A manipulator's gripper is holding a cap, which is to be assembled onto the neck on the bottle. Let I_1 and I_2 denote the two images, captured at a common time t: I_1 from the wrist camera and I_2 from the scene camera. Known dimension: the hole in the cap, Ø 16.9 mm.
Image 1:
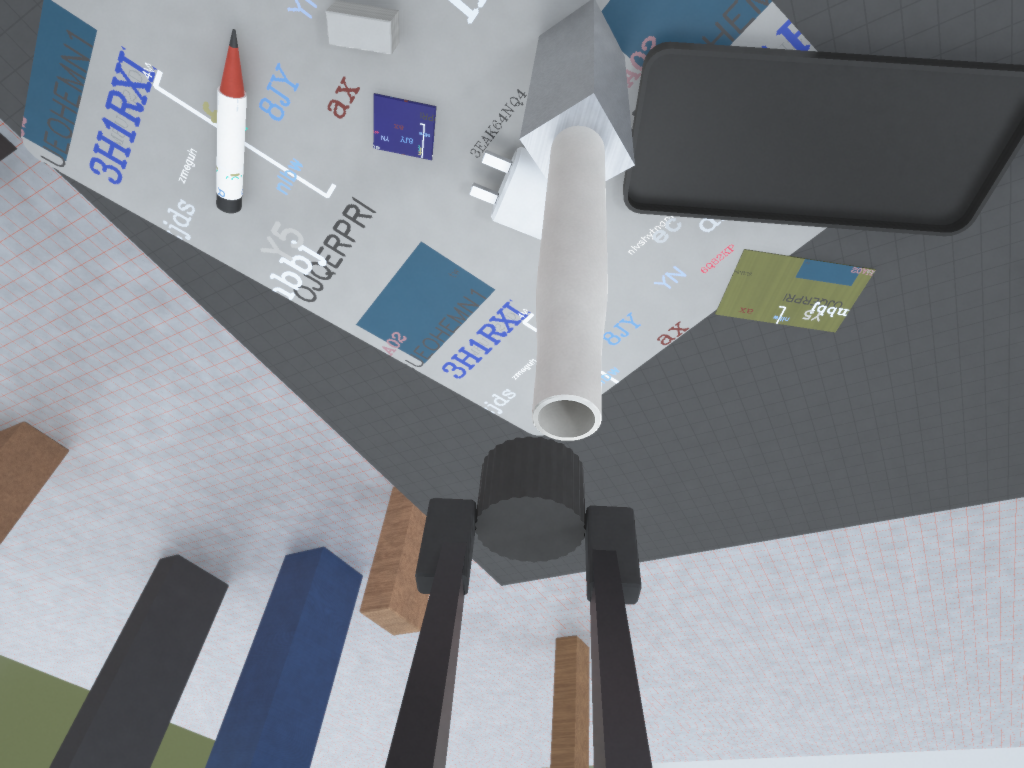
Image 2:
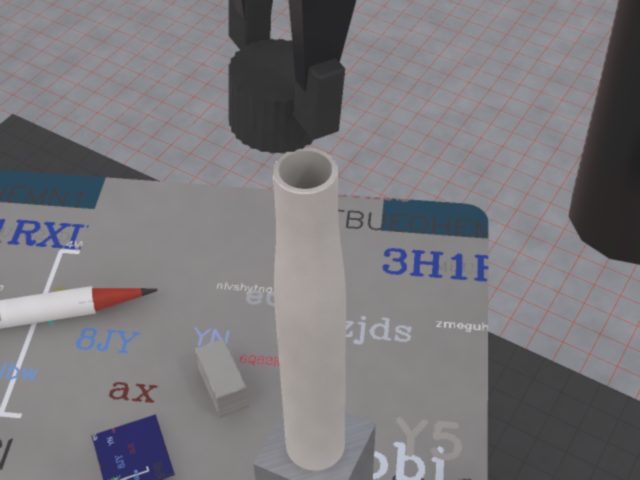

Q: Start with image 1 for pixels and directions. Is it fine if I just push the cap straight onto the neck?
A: Not yet. Tilt the cap's rear end 4° away from the camera, pivoting on its leading end. Shift the cap 0.69 cm right and 0.39 cm toward the camera. Then guide it straight on.
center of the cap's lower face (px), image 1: [532, 471]
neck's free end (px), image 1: [566, 419]
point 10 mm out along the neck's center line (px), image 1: [564, 453]
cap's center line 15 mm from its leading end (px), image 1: [530, 527]
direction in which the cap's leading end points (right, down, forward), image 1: [0.05, -0.66, 0.75]
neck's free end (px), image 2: [305, 169]
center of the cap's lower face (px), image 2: [275, 121]
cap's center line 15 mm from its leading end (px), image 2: [277, 72]
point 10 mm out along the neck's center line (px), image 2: [304, 140]
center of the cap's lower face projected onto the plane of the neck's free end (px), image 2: [278, 158]
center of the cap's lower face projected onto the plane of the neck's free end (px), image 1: [536, 428]
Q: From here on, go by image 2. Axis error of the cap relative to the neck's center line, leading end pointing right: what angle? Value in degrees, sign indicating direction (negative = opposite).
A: -4
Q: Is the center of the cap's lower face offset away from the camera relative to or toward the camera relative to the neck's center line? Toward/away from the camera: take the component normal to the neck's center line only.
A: away
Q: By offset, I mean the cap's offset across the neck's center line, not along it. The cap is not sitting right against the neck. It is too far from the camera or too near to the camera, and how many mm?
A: Too far from the camera, by 4.4 mm.
